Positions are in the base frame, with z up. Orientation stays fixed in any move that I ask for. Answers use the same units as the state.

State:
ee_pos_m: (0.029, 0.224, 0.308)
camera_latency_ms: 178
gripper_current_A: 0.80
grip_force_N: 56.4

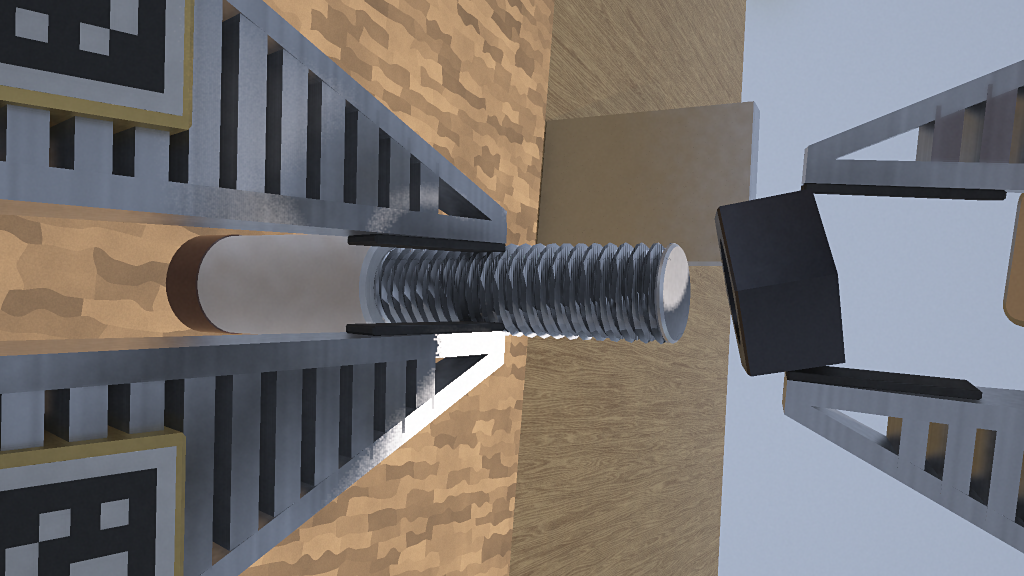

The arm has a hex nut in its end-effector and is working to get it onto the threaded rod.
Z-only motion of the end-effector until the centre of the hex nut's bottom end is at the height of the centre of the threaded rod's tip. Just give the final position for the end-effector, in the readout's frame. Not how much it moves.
(0.029, 0.224, 0.303)
